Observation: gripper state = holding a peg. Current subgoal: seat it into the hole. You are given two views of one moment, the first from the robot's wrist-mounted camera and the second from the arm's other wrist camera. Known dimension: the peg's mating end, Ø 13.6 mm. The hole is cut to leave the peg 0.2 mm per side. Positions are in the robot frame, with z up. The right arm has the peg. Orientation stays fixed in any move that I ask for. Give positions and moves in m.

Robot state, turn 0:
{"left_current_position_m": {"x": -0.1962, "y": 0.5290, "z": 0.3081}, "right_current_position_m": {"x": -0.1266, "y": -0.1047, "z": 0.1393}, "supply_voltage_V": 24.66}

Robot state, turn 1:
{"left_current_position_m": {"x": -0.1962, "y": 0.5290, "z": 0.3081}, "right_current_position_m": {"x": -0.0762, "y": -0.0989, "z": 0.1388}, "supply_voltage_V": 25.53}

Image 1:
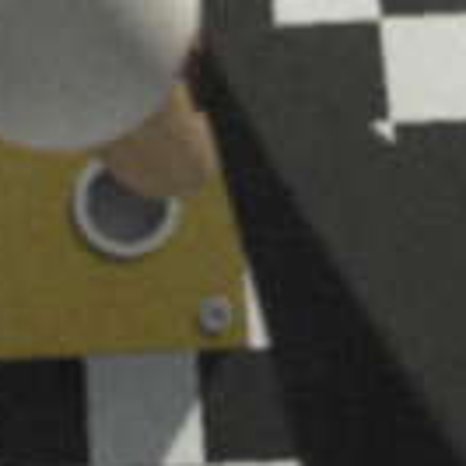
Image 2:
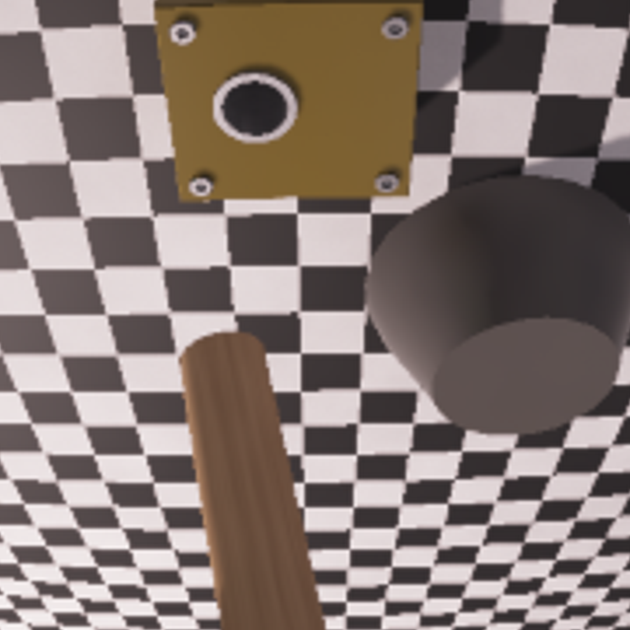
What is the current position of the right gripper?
{"x": -0.0762, "y": -0.0989, "z": 0.1388}
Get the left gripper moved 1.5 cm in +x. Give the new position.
{"x": -0.1812, "y": 0.5290, "z": 0.3081}
